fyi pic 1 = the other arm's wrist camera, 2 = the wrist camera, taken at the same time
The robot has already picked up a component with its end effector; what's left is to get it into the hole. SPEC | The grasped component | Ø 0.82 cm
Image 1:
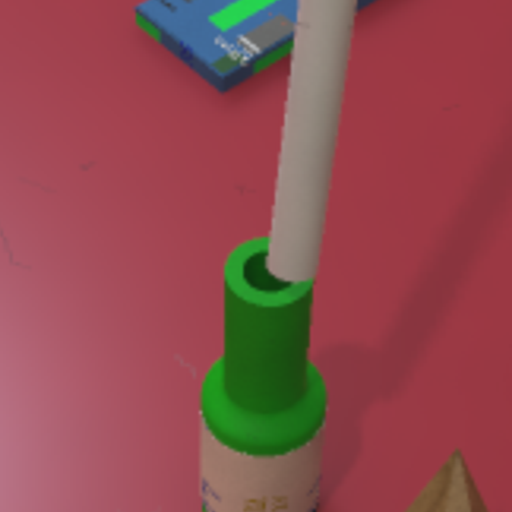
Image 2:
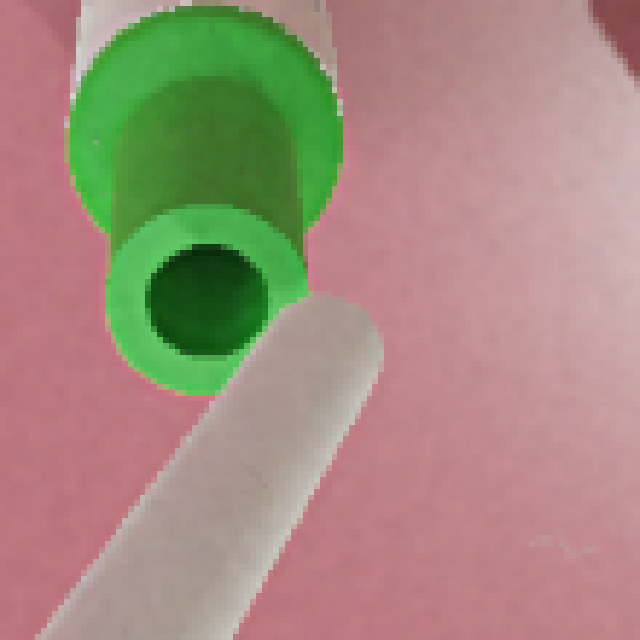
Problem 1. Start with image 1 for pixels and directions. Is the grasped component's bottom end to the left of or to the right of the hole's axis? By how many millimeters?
right, 3.7 mm

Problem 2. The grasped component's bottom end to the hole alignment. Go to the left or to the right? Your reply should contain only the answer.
left

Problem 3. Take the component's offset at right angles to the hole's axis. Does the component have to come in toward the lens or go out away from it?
out

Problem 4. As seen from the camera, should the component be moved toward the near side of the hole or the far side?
far

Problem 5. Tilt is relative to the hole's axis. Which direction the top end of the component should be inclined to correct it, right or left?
It should be inclined to the left.

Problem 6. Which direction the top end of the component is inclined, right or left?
It is inclined to the right.

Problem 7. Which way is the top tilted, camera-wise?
Away from the camera.

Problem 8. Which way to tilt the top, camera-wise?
Toward the camera.

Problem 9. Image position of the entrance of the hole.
(269, 271)

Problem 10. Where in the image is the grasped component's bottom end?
(292, 266)

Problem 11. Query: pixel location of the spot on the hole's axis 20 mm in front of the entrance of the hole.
(273, 191)

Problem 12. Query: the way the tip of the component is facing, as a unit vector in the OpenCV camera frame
[-0.17, 0.75, 0.64]

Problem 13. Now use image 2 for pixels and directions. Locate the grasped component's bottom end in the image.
(324, 351)

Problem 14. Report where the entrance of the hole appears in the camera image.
(207, 301)

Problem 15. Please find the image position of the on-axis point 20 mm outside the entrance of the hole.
(208, 408)

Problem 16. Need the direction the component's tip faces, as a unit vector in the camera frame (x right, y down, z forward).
[0.26, -0.19, 0.95]

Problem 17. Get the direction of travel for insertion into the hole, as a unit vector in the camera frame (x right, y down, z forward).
[0.07, -0.34, 0.94]

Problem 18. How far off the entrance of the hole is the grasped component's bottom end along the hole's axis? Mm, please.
10.3 mm

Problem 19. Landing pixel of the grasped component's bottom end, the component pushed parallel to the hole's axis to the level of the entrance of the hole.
(318, 298)

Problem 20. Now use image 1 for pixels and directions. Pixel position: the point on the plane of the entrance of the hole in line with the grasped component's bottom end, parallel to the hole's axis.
(290, 306)
